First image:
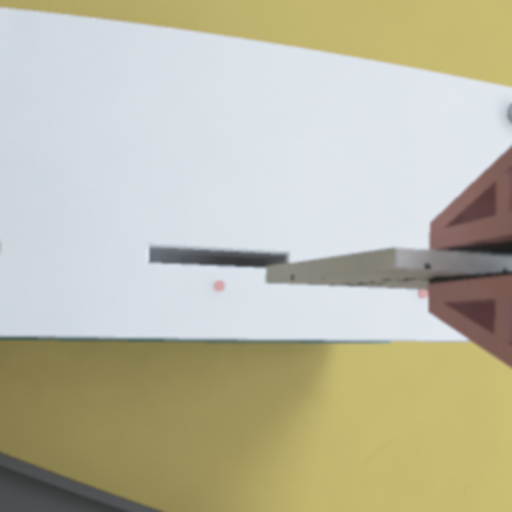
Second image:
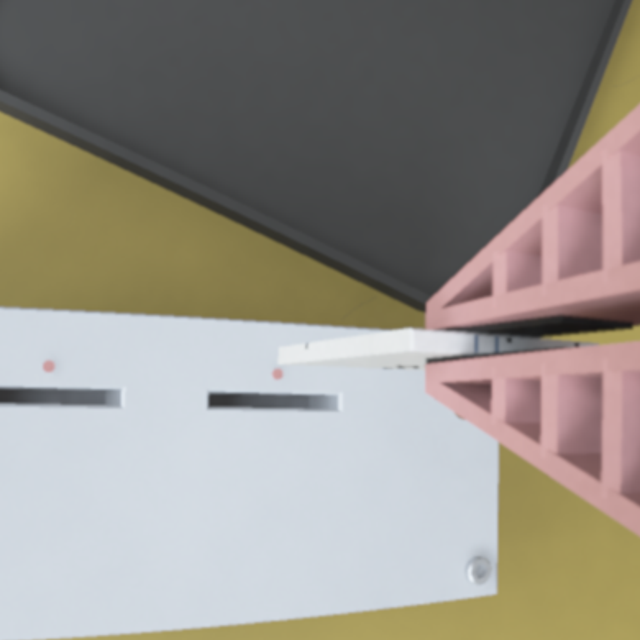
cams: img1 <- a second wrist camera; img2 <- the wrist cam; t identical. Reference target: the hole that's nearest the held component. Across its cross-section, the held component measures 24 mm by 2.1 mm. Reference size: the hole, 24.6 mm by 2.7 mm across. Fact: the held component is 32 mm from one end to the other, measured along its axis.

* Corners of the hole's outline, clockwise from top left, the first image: (149, 246), (287, 253), (287, 269), (148, 263)
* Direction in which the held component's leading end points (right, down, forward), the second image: [-0.57, 0.00, 0.82]
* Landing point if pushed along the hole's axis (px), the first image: (246, 287)
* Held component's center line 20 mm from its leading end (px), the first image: (435, 271)
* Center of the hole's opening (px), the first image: (220, 258)
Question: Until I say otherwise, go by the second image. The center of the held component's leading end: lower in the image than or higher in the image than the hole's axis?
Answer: Higher
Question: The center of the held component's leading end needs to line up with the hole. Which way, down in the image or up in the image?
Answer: Down
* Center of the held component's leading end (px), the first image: (351, 279)
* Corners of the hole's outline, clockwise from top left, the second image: (209, 391), (340, 394), (339, 409), (209, 407)
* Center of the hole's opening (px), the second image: (276, 400)
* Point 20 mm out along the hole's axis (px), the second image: (328, 399)
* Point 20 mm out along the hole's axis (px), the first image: (262, 250)
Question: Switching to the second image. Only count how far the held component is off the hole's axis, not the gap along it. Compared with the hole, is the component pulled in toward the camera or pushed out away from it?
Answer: Pulled in
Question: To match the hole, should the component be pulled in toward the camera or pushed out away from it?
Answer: Pushed out
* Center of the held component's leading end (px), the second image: (362, 359)
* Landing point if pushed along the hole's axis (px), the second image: (251, 372)
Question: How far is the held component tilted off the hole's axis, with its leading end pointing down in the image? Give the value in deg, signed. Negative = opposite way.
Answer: 0
